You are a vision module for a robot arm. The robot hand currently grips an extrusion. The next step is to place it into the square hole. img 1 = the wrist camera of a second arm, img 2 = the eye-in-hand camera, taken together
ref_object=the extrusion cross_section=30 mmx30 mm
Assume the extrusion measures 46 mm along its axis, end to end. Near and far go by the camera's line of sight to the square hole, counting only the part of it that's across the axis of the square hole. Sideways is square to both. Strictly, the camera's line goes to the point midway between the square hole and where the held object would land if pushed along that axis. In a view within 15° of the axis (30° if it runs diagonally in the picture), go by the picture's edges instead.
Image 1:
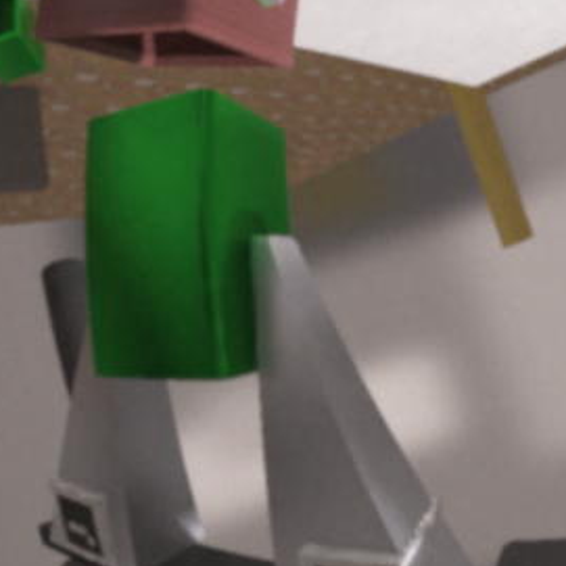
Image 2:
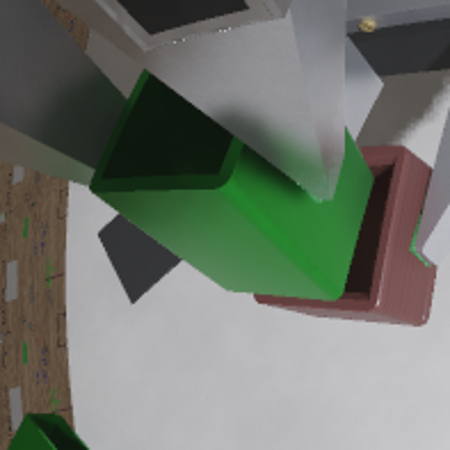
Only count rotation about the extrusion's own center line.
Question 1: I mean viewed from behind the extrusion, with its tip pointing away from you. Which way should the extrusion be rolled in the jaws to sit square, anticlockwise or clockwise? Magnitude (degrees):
Anticlockwise, 2 degrees
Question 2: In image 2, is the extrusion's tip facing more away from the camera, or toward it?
Away
